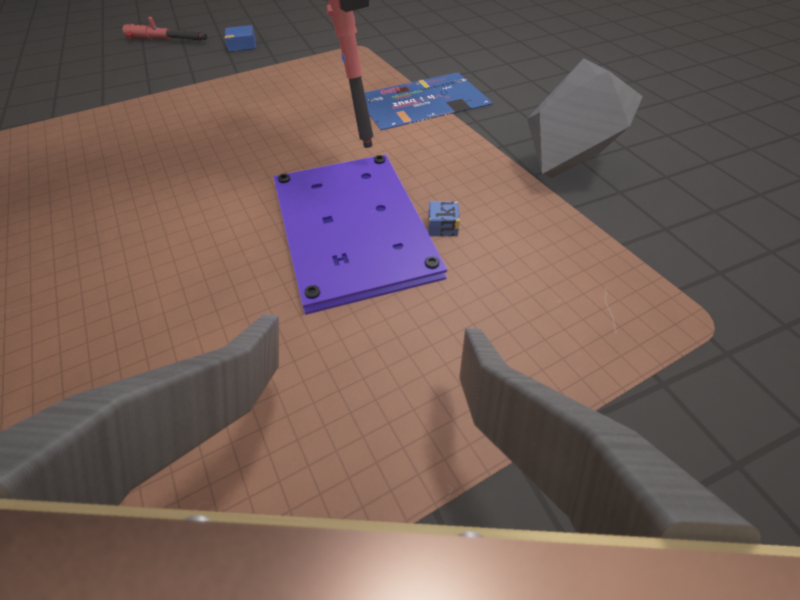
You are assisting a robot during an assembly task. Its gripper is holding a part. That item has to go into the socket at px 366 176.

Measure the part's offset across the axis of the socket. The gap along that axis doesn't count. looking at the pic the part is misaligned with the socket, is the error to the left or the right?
to the right
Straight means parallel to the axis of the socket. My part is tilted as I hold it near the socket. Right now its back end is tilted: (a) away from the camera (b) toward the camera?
a
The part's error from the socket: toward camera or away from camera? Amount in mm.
Away from camera, 11.9 mm.
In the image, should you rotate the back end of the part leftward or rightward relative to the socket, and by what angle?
Rightward, 6°
